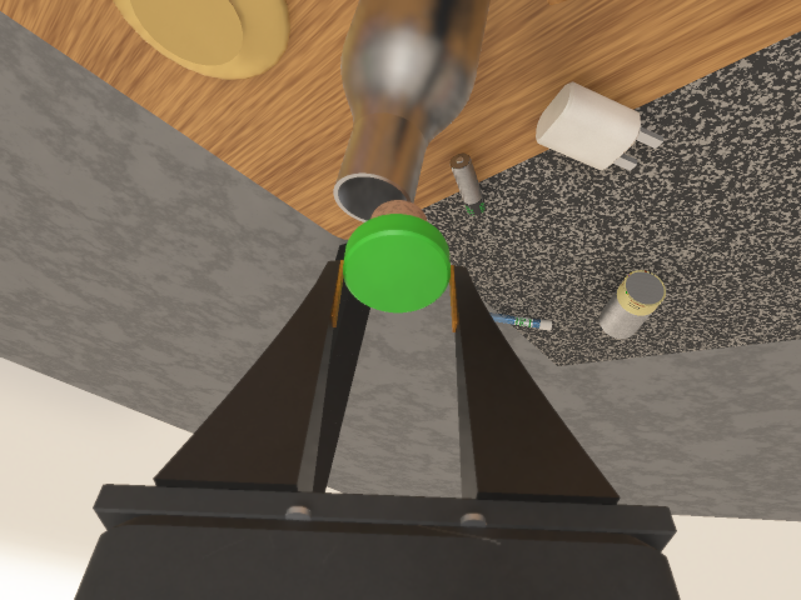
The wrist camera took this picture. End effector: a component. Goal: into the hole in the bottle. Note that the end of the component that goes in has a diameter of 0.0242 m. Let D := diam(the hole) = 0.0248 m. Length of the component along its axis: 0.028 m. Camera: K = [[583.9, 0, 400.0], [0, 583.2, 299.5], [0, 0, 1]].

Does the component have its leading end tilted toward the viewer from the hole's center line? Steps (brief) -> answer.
If it were straight, the component would be seen about 55° from end-on
It's seen about 35° from end-on
Its tail end leans 55 - 35 = 20° toward the viewer, so its leading end points away from the viewer
So: No
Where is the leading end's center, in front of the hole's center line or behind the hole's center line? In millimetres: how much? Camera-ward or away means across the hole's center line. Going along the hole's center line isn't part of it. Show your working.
Leading end at (398, 224), hole at (372, 200)
Gap along the axis ≈ 5.1 mm
Pushed straight in, it lands at (401, 212)
Its miss has a component of 4.3 px away from the viewer
Scale that way ≈ 1.72 px/mm
Offset = 4.3 / 1.72 = 2.5 mm
So: Behind, 2.5 mm
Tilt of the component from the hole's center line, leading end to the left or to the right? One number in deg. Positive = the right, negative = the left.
-6
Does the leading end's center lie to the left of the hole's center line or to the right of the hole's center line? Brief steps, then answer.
Leading end at (398, 224), hole at (372, 200)
Gap along the axis ≈ 5.1 mm
Pushed straight in, it lands at (401, 212)
Its miss has a component of 30.9 px to the right
Scale that way ≈ 2.87 px/mm
Offset = 30.9 / 2.87 = 10.8 mm
So: Right
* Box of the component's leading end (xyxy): [370, 200, 427, 247]
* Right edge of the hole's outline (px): (407, 210)
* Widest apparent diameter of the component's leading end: 57 px
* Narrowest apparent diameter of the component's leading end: 47 px
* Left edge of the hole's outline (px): (338, 191)
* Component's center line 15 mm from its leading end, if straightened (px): (390, 260)
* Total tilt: 21°
